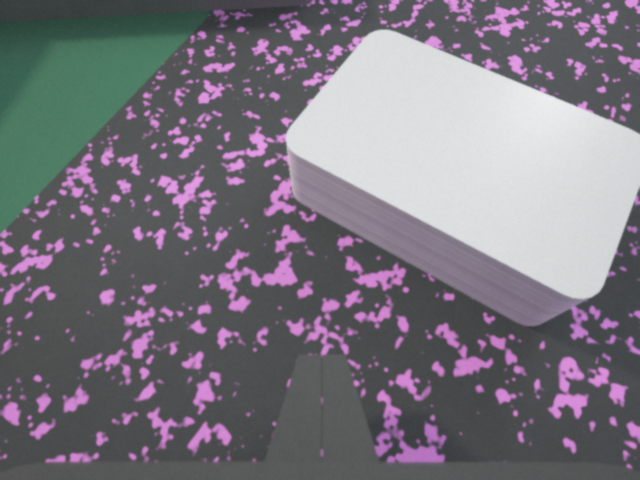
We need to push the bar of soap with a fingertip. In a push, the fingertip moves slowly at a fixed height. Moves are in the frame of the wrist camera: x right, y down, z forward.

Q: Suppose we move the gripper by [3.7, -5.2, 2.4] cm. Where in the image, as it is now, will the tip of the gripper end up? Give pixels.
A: [439, 187]

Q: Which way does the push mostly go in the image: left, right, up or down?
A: up

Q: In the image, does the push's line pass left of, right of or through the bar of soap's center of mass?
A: Through it

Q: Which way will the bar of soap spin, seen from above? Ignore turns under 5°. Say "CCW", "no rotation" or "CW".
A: no rotation
